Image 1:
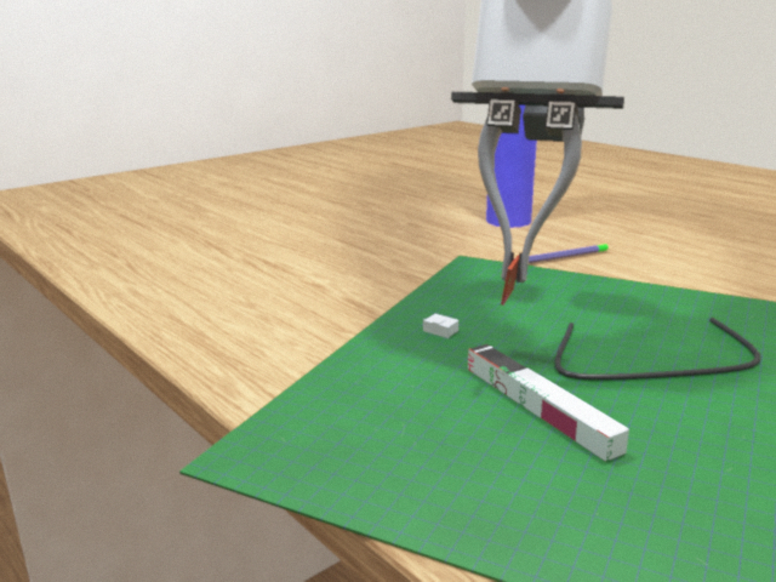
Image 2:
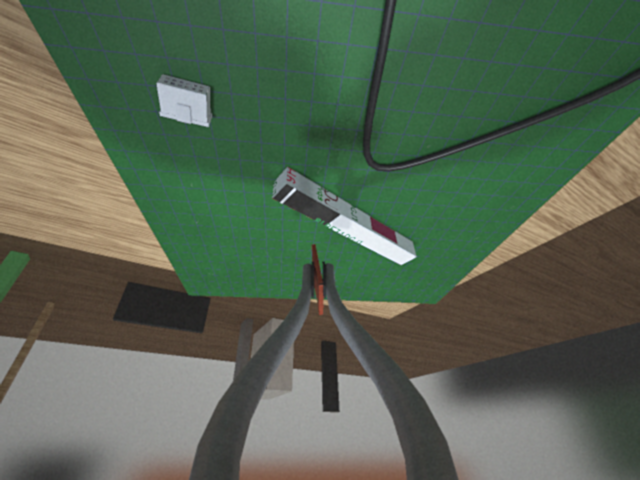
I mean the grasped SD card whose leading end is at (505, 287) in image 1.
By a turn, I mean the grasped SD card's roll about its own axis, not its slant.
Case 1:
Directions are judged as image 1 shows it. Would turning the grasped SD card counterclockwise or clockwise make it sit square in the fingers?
Counterclockwise
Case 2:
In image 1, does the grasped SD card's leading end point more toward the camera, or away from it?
Toward
